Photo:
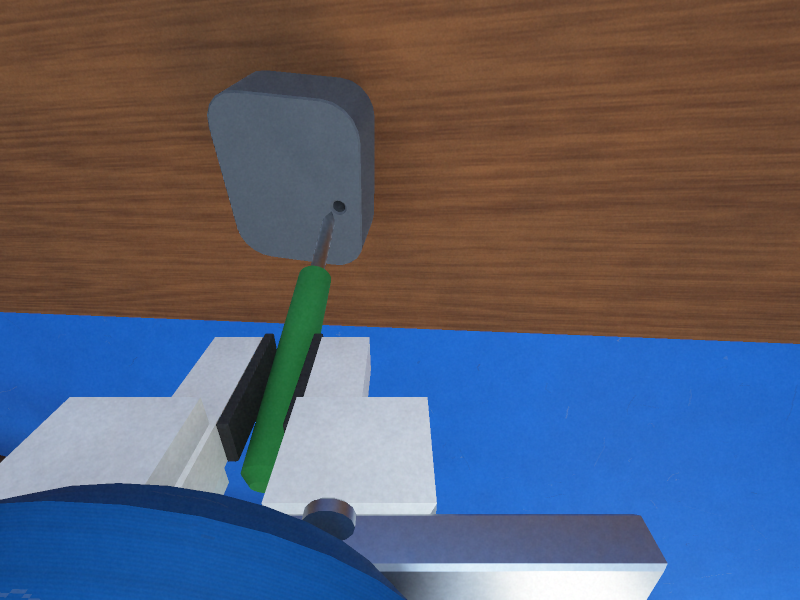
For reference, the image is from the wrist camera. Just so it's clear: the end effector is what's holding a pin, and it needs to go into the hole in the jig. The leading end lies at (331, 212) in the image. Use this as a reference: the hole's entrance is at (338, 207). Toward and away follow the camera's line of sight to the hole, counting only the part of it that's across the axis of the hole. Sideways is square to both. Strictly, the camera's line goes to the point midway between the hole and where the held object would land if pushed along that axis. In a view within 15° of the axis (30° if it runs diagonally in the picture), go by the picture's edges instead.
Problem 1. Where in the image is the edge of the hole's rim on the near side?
(340, 202)

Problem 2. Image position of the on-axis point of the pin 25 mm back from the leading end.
(320, 256)

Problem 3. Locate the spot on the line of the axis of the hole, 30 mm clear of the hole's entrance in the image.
(312, 257)

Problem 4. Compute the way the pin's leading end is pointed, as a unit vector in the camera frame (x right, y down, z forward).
[0.00, -0.69, 0.72]

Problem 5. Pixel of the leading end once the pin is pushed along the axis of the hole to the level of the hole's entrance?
(335, 203)

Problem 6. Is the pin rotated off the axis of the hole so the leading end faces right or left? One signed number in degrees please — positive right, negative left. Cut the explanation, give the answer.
-7

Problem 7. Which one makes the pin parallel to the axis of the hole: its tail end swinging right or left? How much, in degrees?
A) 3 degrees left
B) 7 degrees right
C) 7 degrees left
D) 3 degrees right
C

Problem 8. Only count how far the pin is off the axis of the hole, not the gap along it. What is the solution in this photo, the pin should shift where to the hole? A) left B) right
B

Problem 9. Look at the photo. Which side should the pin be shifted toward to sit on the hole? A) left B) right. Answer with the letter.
B
